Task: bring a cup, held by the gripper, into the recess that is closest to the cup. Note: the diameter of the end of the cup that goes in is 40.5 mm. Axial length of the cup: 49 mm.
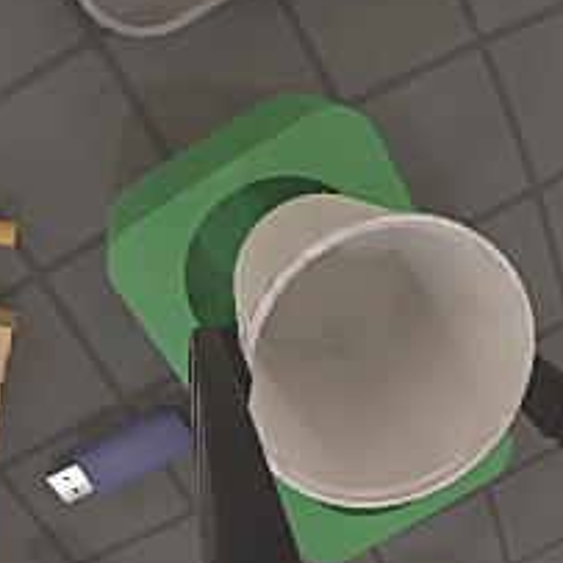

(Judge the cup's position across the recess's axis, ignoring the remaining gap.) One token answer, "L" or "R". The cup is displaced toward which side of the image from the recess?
R
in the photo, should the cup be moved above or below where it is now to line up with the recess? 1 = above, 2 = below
2
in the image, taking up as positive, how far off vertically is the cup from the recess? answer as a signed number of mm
+1.9 mm
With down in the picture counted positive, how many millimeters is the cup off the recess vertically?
-1.9 mm
